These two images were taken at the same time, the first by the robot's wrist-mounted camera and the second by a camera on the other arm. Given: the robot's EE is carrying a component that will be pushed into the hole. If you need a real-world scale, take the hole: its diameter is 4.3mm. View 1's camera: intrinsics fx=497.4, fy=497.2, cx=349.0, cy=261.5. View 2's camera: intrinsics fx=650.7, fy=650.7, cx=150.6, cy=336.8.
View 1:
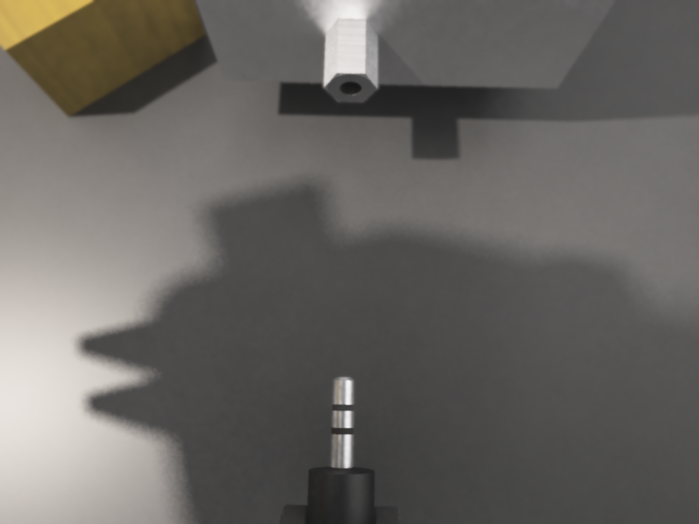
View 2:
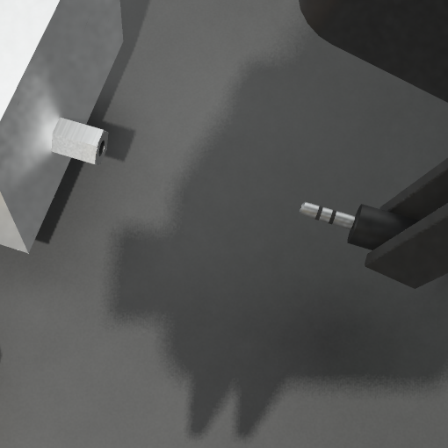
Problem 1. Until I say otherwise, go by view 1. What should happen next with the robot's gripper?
It's lined up and straight, so slide it straight in.

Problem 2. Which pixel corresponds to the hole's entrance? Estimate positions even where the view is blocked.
[350, 88]

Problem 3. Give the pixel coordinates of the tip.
[343, 377]

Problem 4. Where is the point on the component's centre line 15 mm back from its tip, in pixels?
[341, 477]

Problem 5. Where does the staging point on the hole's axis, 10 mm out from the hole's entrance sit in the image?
[349, 134]

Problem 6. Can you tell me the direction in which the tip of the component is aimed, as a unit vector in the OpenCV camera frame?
[0.02, -0.96, 0.28]

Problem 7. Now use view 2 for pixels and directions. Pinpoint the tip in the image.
[300, 207]

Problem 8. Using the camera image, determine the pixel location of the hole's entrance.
[101, 148]

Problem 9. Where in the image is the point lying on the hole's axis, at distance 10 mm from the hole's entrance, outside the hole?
[137, 158]

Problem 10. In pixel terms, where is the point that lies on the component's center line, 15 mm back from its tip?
[358, 224]

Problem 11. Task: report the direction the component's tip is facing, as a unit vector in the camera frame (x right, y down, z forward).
[-0.94, -0.31, 0.12]

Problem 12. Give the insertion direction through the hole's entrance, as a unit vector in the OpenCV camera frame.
[-0.94, -0.31, 0.12]

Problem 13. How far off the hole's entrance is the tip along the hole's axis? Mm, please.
54.6 mm

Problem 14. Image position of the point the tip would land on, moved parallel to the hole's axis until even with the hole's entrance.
[101, 149]

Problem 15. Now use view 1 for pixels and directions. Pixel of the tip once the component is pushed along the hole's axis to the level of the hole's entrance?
[349, 88]

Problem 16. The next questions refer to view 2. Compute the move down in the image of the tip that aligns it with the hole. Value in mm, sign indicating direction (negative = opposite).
-0.2
